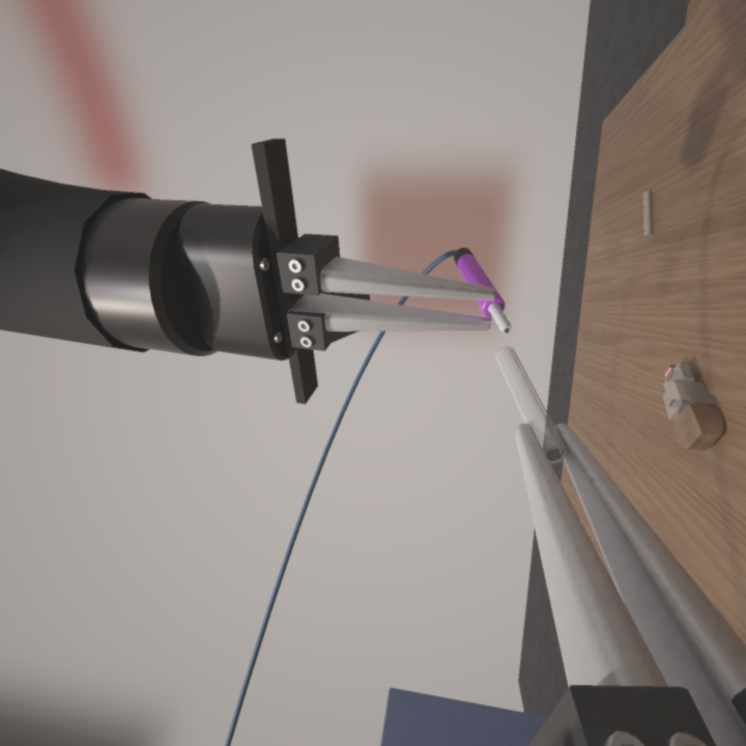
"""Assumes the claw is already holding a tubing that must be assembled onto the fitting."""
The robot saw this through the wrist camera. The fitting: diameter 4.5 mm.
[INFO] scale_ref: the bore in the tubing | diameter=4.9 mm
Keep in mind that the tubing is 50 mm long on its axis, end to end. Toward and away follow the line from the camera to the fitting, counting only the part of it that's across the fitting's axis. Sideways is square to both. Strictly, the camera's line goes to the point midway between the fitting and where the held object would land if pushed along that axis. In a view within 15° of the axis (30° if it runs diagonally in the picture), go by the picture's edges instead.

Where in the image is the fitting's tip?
x=507, y=330
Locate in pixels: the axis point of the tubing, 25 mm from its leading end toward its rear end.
x=525, y=396
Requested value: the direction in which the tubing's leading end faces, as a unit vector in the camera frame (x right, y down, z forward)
[-0.02, -0.59, 0.80]
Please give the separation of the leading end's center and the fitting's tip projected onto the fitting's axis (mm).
2.7
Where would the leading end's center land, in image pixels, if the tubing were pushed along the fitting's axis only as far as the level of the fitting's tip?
x=503, y=350
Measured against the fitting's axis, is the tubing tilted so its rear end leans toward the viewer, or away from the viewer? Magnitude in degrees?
1° away
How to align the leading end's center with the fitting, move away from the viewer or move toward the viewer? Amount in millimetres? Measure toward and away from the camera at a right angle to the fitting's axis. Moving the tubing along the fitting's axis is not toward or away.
6.9 mm toward
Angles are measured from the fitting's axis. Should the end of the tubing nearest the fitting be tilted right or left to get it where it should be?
left
